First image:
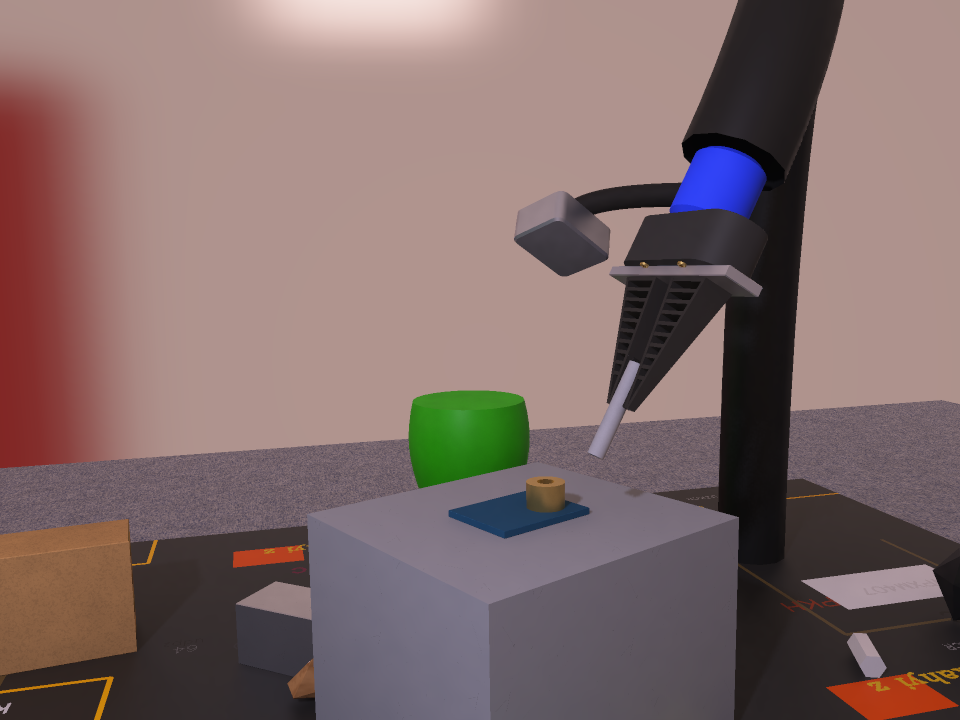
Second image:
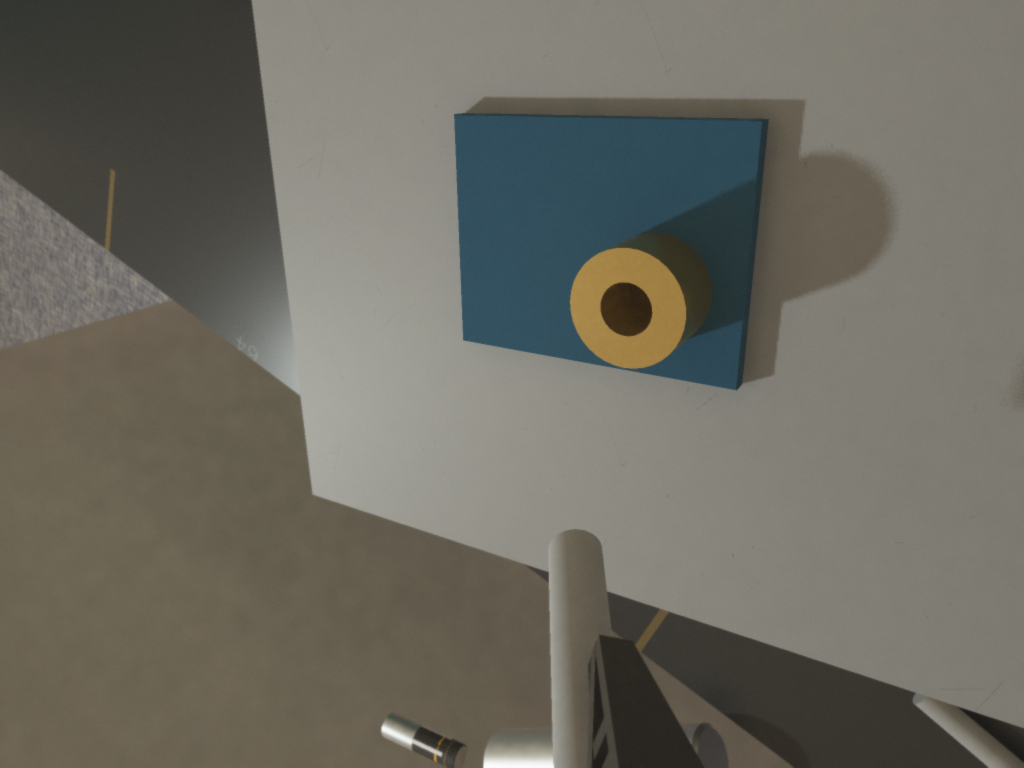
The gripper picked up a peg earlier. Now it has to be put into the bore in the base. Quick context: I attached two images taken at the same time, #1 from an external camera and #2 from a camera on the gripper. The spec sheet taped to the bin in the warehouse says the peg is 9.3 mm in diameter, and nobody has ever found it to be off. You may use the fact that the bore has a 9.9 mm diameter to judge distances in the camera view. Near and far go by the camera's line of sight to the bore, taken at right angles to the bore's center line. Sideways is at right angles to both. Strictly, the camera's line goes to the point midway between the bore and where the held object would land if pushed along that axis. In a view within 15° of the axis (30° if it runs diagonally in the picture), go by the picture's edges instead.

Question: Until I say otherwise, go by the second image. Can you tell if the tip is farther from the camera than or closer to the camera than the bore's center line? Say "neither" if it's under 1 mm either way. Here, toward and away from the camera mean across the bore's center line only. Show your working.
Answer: The second image: tip at (575, 550), bore at (625, 309)
The first image: tip at (595, 456), bore at (545, 481)
Let g be the gap along the axis, d the offset away from the second image's camera, and s the offset downward in the second image
s ≈ 25.2 mm
In the second image it looks 29.6 mm out along the axis: 0.46 g + 0.87 d - 0.17 s = 29.6
In the first image it looks 13.3 mm out along the axis: 0.96 g - 0.27 d + 0.01 s = 13.3
Solving: g = 21.4 mm, d = 27.6 mm
=> Farther
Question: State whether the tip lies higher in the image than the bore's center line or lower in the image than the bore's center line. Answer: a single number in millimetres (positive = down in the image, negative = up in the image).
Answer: 25.2
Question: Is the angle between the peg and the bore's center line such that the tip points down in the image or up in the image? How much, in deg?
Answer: 26 degrees up
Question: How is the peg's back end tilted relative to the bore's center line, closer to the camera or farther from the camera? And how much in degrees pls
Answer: 15 degrees closer
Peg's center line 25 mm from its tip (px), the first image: (614, 413)
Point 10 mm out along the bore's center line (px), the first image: (545, 464)
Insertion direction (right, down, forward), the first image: [0.02, 0.99, 0.13]
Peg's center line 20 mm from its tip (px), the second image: (581, 638)
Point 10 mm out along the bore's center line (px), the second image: (602, 324)
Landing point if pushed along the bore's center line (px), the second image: (623, 495)
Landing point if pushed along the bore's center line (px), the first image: (595, 495)
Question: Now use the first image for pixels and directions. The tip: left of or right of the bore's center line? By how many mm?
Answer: 27.0 mm right
